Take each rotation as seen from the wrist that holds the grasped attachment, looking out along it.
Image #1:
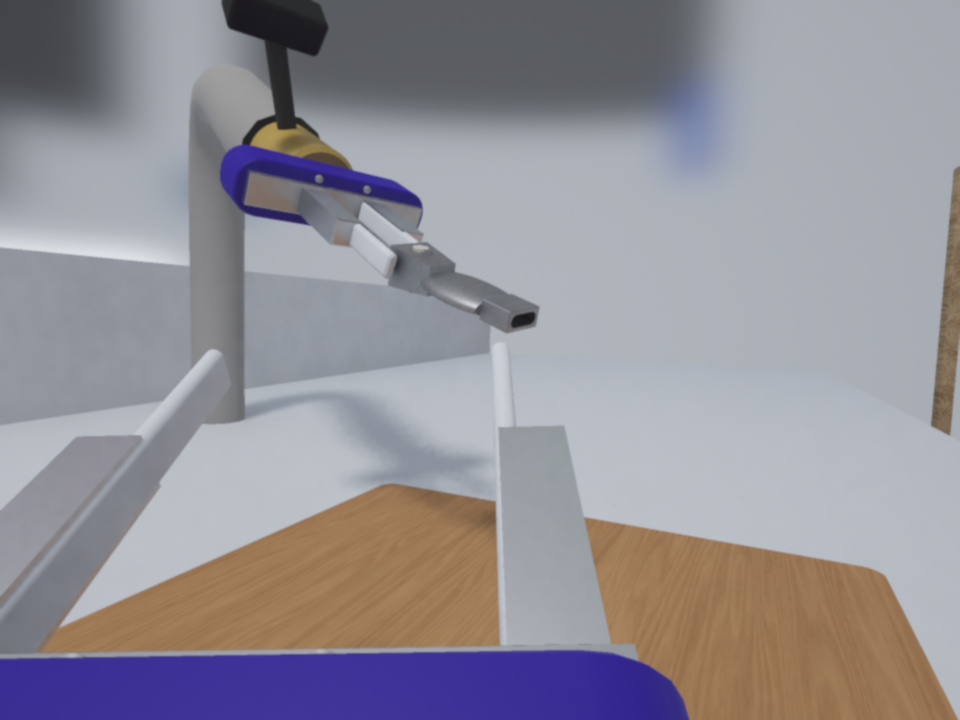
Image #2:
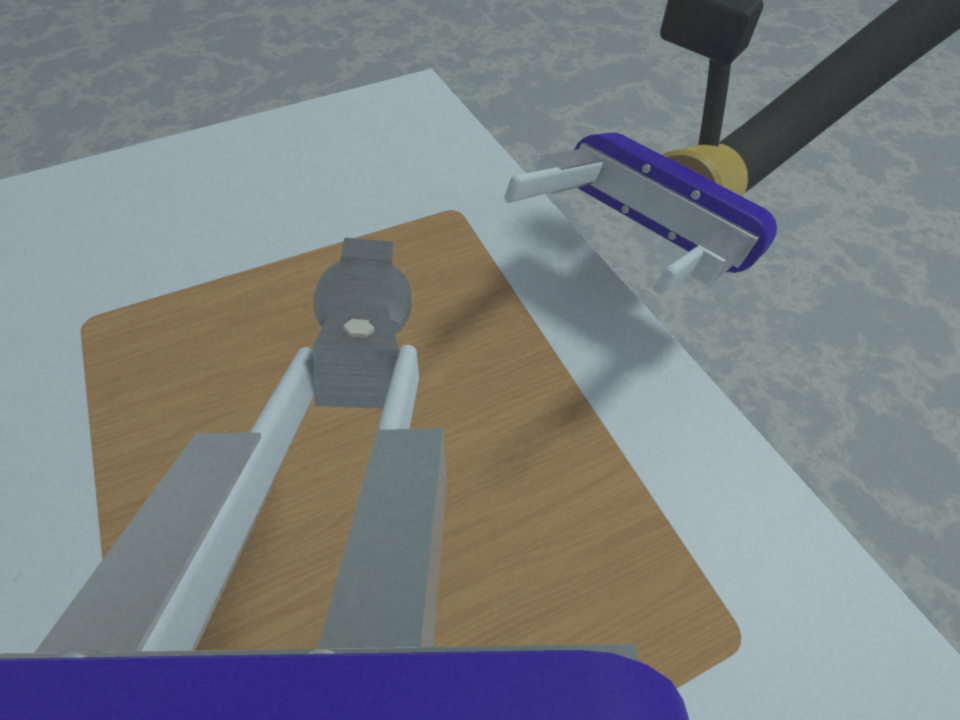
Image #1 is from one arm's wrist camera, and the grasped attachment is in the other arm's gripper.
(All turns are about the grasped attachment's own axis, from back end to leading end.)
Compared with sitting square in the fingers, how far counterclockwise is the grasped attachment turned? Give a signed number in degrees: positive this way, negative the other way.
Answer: -10.1

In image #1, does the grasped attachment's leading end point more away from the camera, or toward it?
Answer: Toward

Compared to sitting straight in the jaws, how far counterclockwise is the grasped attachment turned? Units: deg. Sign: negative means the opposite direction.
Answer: -10.1
